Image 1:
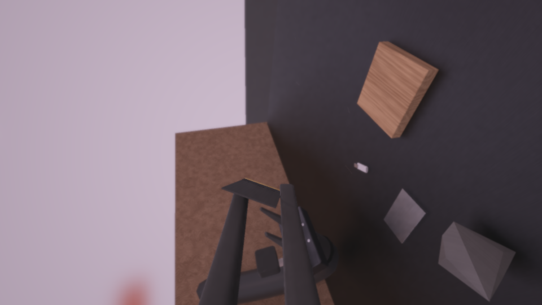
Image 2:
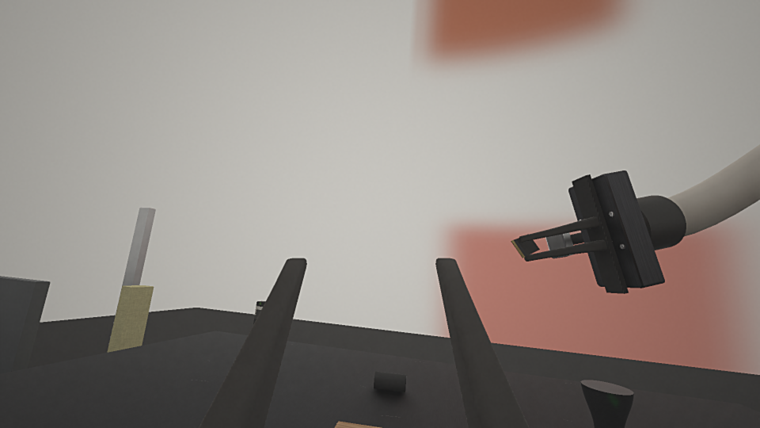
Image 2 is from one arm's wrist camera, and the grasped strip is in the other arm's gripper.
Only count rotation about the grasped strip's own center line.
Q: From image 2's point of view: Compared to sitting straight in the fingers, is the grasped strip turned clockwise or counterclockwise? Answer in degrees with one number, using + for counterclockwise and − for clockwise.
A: 18.6

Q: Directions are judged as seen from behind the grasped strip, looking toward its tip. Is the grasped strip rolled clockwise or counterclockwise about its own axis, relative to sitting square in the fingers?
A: clockwise

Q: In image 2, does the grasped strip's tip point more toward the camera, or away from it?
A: toward

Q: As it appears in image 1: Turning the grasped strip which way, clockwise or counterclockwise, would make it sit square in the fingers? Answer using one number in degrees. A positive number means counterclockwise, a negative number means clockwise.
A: 18.6

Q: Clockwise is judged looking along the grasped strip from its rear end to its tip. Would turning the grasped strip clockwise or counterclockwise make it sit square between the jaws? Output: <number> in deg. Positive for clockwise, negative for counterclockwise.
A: -18.6
